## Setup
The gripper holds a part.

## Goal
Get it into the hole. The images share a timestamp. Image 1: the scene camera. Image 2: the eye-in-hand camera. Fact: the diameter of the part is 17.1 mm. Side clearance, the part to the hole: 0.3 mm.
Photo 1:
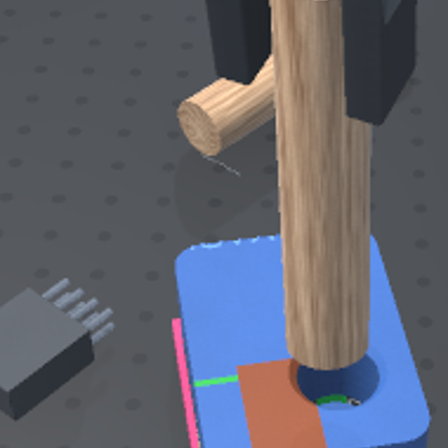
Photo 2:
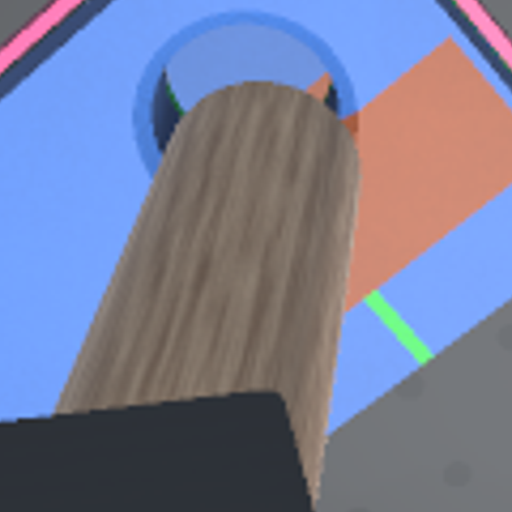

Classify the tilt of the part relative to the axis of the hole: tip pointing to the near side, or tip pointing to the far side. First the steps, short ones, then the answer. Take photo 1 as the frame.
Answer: Tip at (327, 341)
50 mm back along its center line: (323, 136)
If it were straight, that would be at (331, 157)
The difference has a component of 23.0 px to the far side
At about 3.64 px/mm, that's 23.0 / 3.64 = 6.3 mm
Its back end leans asin(6.3 / 50) = 7° that way, so its tip points to the near side
=> Near side
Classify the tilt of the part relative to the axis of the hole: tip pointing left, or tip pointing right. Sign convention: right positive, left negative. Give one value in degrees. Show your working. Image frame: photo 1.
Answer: Tip at (327, 341)
50 mm back along its center line: (323, 136)
If it were straight, that would be at (331, 157)
The difference has a component of 8.4 px left
At about 5.56 px/mm, that's 8.4 / 5.56 = 1.5 mm
Its back end leans asin(1.5 / 50) = 2° that way, so its tip points right
=> +2
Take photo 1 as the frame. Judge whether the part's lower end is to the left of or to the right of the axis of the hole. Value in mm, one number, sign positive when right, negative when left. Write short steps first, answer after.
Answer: Tip at (327, 341), hole at (338, 371)
Gap along the axis ≈ 10.5 mm
Pushed straight in, it lands at (327, 374)
Its miss has a component of 11.0 px left
Scale that way ≈ 4.74 px/mm
Offset = 11.0 / 4.74 = 2.3 mm
=> -2.3
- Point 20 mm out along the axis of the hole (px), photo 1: (340, 307)
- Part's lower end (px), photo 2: (262, 174)
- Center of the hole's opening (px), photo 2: (245, 120)
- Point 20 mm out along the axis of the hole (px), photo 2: (239, 191)
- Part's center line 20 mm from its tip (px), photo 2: (233, 279)
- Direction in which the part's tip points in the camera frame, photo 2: [0.21, -0.45, 0.87]
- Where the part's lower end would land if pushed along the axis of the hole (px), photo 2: (264, 138)
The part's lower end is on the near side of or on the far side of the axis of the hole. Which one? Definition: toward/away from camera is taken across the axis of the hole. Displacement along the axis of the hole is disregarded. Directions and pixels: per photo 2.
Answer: Far side
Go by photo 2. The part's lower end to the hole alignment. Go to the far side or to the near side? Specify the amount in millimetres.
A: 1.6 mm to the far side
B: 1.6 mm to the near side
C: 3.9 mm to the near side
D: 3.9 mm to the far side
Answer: B
